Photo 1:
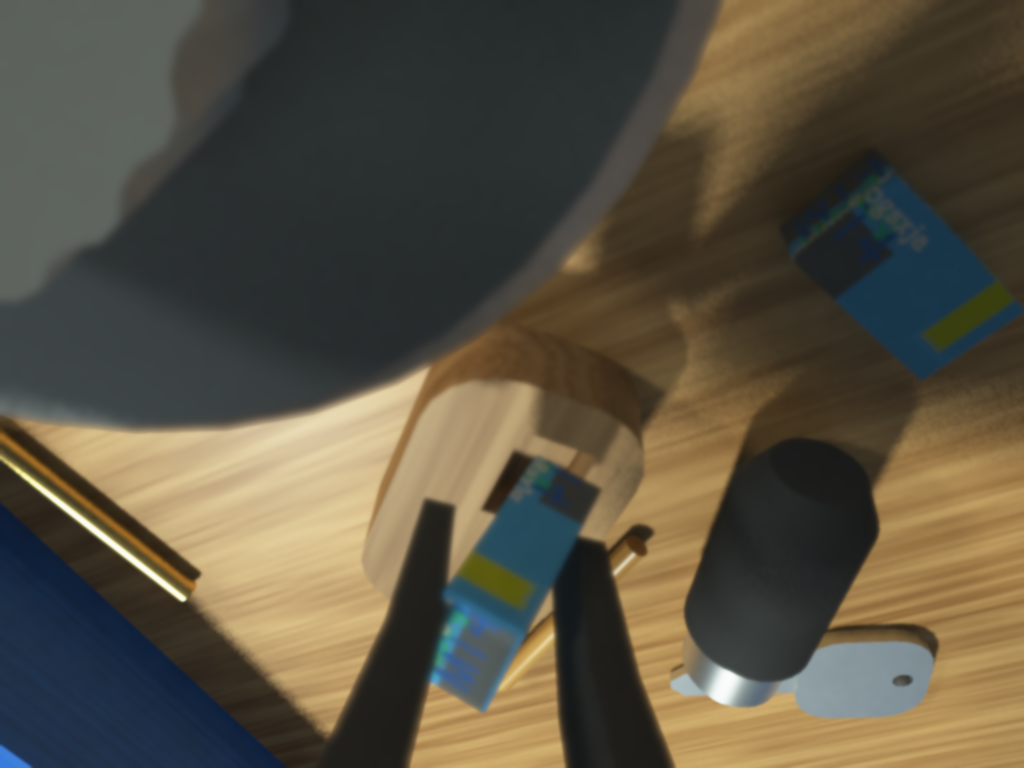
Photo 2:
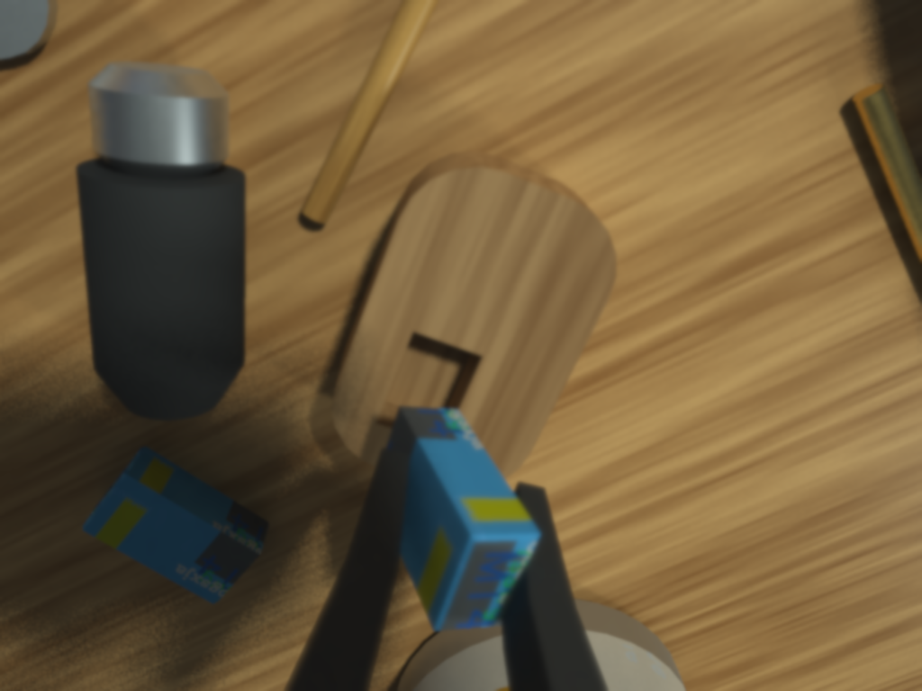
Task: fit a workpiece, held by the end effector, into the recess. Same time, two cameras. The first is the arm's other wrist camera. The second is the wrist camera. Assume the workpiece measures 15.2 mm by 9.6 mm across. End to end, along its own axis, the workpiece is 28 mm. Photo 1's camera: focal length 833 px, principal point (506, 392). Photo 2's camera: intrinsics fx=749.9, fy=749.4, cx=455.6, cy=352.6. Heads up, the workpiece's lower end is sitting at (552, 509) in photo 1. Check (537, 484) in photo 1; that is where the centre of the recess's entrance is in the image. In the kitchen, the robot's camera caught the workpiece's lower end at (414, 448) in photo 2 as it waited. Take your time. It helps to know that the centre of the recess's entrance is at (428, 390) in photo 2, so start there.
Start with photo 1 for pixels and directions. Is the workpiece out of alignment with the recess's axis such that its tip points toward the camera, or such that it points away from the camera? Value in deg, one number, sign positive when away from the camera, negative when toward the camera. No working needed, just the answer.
7

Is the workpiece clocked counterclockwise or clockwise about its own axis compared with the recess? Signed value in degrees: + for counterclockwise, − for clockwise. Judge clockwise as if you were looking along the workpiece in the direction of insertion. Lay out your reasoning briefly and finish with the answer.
Across its tip, its midline runs from (524, 494) to (580, 524)
Matched to the recess, that would run from (525, 492) to (578, 525)
So it's rolled about 5° counterclockwise
So: 5

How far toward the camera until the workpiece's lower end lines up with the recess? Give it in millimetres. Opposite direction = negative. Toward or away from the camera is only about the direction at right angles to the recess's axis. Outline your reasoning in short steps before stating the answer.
Photo 1: tip at (552, 509), recess at (537, 484)
Photo 2: tip at (414, 448), recess at (428, 390)
Let g be the gap along the axis, d the offset away from photo 1's camera, and s the offset to the right in photo 1
s ≈ 2.3 mm
In photo 1 it looks 3.2 mm out along the axis: 0.69 g + 0.73 d - 0.01 s = 3.2
In photo 2 it looks 8.7 mm out along the axis: 0.45 g - 0.89 d + 0.01 s = 8.7
Solving: g = 9.8 mm, d = -4.8 mm
So: -4.8

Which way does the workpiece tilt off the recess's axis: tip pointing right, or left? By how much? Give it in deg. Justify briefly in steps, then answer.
Tip at (552, 509)
20 mm back along its center line: (494, 605)
If it were straight, that would be at (549, 629)
The difference has a component of 55.3 px left
At about 8.48 px/mm, that's 55.3 / 8.48 = 6.5 mm
Its back end leans asin(6.5 / 20) = 19° that way, so its tip points right
So: Right, 19°
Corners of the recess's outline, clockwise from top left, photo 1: (523, 431), (597, 457), (550, 532), (480, 510)
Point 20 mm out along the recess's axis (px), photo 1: (532, 589)
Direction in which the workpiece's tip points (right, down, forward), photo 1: [0.38, -0.45, 0.80]
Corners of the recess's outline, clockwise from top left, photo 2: (413, 331), (482, 356), (442, 445), (375, 423)
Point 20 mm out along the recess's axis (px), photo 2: (428, 456)
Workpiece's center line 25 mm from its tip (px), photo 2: (477, 565)
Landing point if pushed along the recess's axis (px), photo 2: (414, 416)
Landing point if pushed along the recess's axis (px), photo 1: (553, 461)

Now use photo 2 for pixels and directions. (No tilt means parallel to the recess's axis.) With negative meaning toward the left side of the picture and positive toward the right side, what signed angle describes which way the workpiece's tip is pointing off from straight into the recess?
-19°
